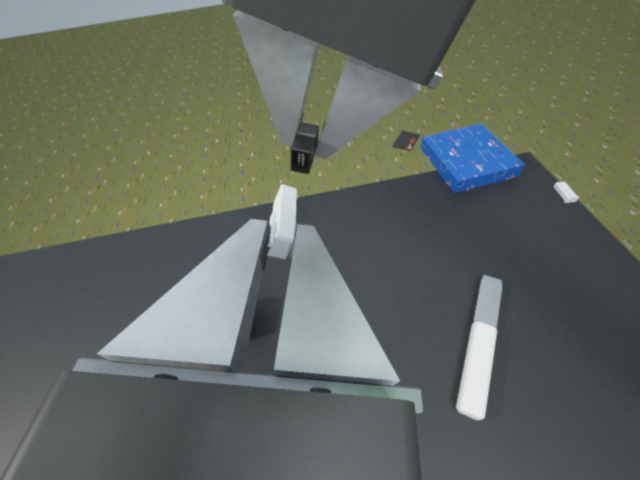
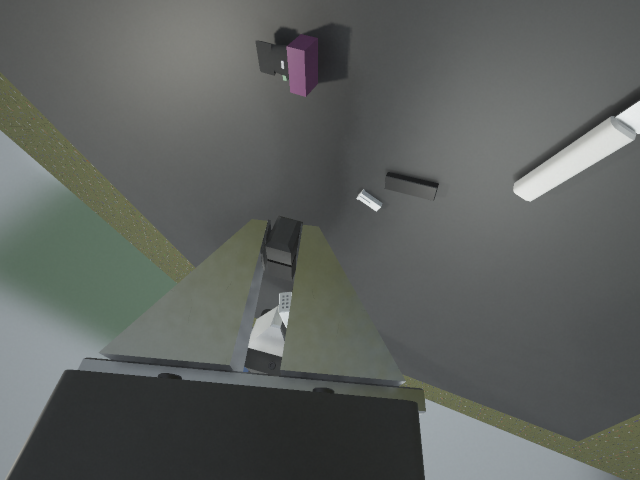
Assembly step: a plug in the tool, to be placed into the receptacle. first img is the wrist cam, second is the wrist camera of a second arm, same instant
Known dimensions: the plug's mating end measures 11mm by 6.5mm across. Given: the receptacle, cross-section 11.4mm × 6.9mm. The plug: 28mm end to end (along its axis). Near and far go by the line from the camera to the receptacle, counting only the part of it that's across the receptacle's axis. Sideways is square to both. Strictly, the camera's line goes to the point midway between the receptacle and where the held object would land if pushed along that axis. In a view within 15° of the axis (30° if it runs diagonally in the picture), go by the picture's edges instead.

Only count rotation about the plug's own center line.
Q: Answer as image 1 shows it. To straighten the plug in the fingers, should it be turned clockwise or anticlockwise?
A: anticlockwise

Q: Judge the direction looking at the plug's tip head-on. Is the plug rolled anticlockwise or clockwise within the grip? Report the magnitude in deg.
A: 19° anticlockwise

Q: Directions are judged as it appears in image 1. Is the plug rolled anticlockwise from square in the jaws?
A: no

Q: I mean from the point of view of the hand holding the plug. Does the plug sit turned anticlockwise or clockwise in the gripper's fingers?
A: clockwise
